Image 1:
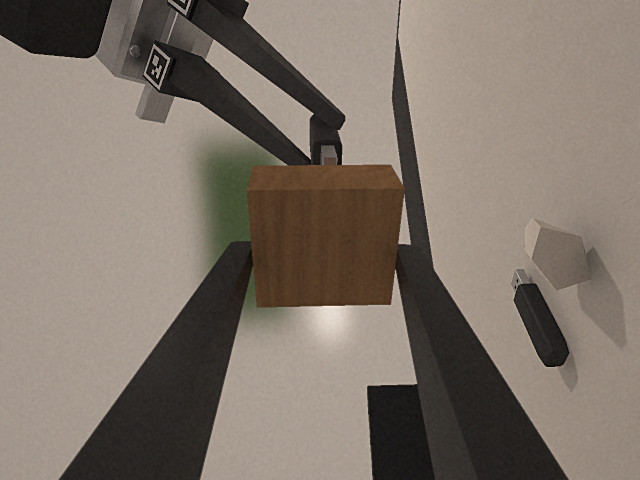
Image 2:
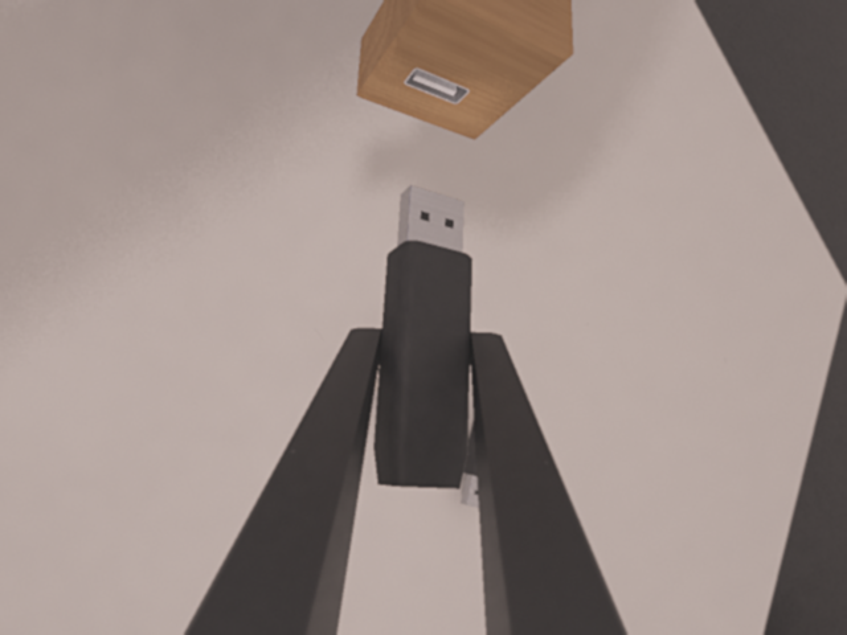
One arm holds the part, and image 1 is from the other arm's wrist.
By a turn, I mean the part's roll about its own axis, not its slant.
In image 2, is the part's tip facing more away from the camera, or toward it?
Away
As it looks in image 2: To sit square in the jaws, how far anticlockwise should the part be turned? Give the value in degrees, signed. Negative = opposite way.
28.9
